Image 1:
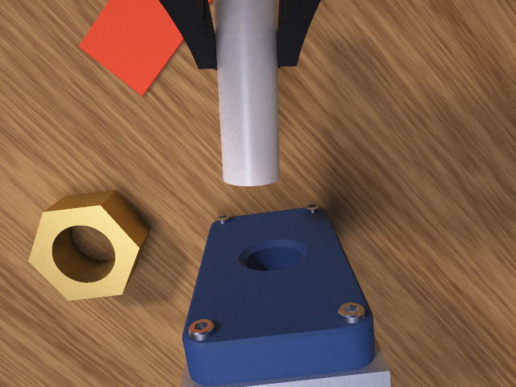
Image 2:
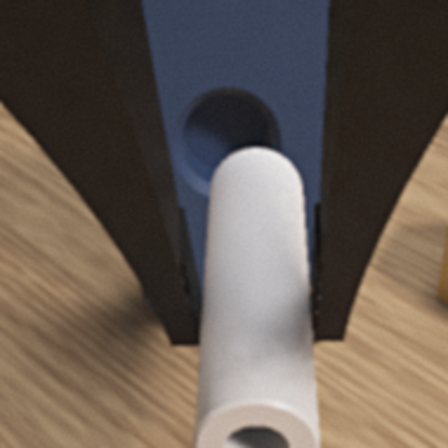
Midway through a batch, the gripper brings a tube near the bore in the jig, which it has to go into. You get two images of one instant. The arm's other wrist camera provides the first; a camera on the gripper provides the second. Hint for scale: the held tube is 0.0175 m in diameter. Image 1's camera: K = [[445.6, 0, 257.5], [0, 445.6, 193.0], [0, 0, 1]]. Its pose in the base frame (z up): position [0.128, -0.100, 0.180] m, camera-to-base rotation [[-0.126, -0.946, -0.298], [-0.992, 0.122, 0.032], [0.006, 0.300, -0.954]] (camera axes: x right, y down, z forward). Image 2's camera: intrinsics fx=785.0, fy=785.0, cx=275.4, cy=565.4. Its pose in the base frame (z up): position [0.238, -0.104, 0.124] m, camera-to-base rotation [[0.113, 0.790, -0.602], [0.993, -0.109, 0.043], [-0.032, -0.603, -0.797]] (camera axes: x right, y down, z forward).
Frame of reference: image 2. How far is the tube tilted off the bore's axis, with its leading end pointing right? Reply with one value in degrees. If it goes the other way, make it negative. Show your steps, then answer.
Leading end at (256, 195)
50 mm back along its center line: (256, 365)
If it were straight, that would be at (288, 363)
The difference has a component of 31.9 px left
At about 6.6 px/mm, that's 31.9 / 6.6 = 4.8 mm
Its back end leans asin(4.8 / 50) = 6° that way, so its leading end points right
Answer: 6
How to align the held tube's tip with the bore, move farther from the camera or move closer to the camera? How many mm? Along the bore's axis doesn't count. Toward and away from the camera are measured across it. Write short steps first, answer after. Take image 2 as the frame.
Image 2: leading end at (256, 195), bore at (227, 146)
Image 1: leading end at (251, 178), bore at (273, 253)
Let g be the gap along the axis, d the offset away from image 2's camera, and s the offset to the right in image 2
s ≈ 4.0 mm
In image 2 it looks 8.9 mm out along the axis: 0.42 g + 0.91 d - 0.02 s = 8.9
In image 1 it looks 23.9 mm out along the axis: 0.9 g + 0.42 d - 0.04 s = 23.9
Solving: g = 28.2 mm, d = -3.1 mm
Answer: 3.1 mm farther
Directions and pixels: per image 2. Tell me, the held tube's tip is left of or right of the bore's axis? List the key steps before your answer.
Leading end at (256, 195), bore at (227, 146)
Gap along the axis ≈ 27.9 mm
Pushed straight in, it lands at (243, 129)
Its miss has a component of 18.6 px right
Scale that way ≈ 4.7 px/mm
Offset = 18.6 / 4.7 = 4.0 mm
Answer: Right
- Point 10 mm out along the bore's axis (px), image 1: (269, 226)
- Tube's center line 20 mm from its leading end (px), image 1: (249, 112)
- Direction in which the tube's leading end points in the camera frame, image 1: [0.03, 0.95, 0.30]
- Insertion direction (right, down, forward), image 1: [0.13, 0.95, 0.30]
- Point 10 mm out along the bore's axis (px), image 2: (231, 169)
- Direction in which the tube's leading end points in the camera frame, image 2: [-0.02, -0.80, 0.60]
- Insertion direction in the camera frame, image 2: [-0.11, -0.79, 0.60]
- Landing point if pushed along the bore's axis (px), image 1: (262, 259)
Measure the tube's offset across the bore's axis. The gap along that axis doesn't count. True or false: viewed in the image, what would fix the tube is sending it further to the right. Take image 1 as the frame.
True
